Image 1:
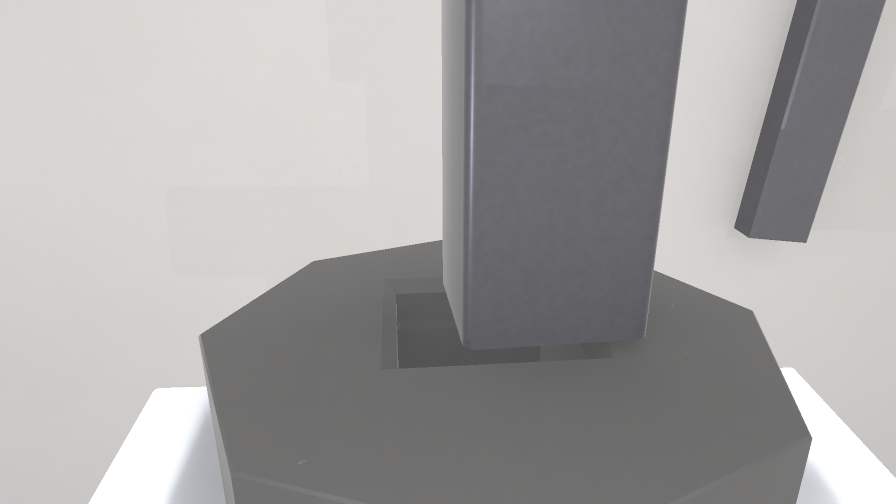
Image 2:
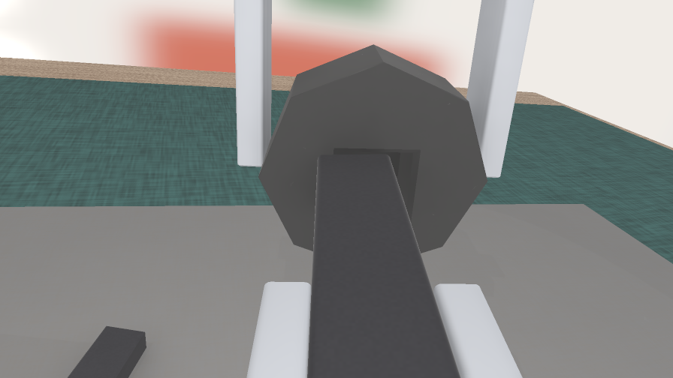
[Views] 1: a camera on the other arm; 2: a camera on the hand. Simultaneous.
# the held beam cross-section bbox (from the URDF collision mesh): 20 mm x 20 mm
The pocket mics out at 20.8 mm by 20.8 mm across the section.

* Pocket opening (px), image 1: [482, 312]
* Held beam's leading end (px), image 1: [533, 304]
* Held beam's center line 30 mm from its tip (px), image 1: [547, 39]
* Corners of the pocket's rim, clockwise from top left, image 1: [395, 283], [544, 277], [594, 351], [396, 360]
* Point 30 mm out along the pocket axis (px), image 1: [487, 50]
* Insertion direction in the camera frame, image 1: [0.00, 0.94, 0.33]
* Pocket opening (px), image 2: [374, 187]
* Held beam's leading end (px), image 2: [353, 186]
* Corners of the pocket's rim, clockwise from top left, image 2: [339, 153], [414, 155], [406, 218], [336, 217]
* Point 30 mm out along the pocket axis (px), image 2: [387, 249]
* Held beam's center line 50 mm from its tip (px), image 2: [368, 315]
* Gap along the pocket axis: 1.1 mm
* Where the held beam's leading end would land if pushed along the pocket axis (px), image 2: [353, 184]
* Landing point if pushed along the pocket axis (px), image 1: [533, 313]

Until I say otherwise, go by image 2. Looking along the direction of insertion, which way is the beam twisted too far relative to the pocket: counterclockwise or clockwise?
counterclockwise

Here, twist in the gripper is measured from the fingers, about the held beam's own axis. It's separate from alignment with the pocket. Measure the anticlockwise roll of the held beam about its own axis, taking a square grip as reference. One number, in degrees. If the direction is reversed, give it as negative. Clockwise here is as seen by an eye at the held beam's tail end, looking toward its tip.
+1.9

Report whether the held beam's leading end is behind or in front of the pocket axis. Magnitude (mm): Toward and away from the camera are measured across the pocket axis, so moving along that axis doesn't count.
In front, 1.9 mm

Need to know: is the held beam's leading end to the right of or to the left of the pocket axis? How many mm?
Left, 5.9 mm
